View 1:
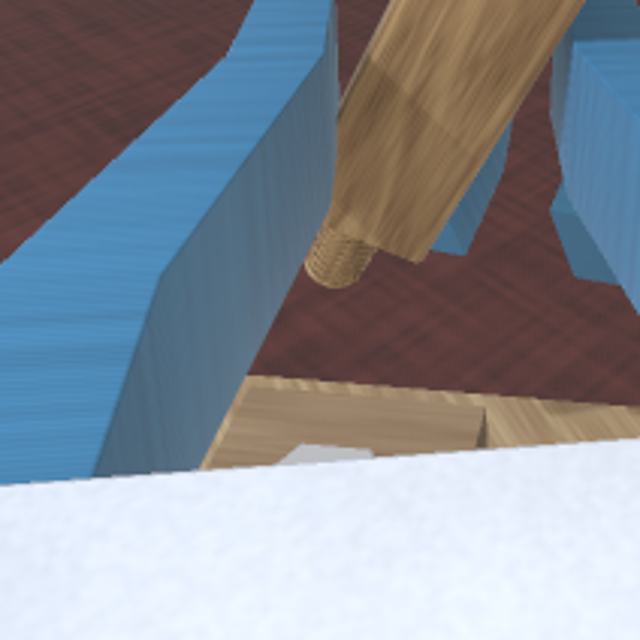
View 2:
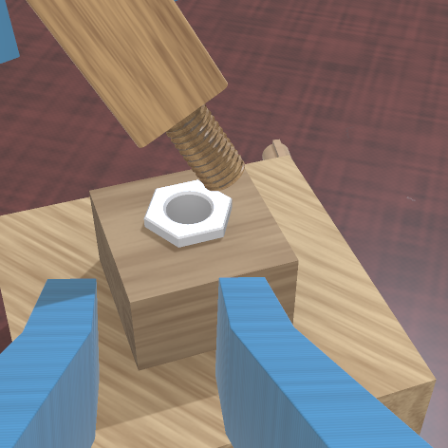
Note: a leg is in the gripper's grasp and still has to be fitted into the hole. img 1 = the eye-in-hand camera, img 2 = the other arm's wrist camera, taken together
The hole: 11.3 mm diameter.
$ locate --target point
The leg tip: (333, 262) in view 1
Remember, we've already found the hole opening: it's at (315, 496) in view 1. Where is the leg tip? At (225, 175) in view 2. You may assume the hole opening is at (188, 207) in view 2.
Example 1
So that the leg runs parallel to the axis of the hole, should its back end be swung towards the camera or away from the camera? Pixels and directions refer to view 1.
away

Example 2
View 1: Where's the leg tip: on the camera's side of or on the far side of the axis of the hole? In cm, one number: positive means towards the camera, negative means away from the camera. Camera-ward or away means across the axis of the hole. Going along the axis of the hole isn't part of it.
-2.10

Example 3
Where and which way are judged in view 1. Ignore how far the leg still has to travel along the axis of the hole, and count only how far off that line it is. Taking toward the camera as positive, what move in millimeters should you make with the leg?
21.0 mm

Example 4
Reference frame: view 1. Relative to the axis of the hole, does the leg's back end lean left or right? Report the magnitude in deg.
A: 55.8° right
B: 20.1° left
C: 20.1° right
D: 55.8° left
C

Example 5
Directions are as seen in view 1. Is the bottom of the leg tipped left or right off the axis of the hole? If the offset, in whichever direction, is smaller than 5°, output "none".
left

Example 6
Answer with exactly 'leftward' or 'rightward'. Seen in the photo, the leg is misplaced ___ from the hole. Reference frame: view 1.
rightward

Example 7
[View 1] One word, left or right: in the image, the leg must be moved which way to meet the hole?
left
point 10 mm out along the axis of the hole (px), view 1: (308, 447)
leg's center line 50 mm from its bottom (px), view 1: (446, 61)
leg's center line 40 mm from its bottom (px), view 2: (113, 17)
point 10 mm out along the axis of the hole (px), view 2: (187, 175)
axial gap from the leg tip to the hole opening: 2.62 cm
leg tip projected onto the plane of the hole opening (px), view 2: (225, 264)
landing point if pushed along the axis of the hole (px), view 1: (347, 387)
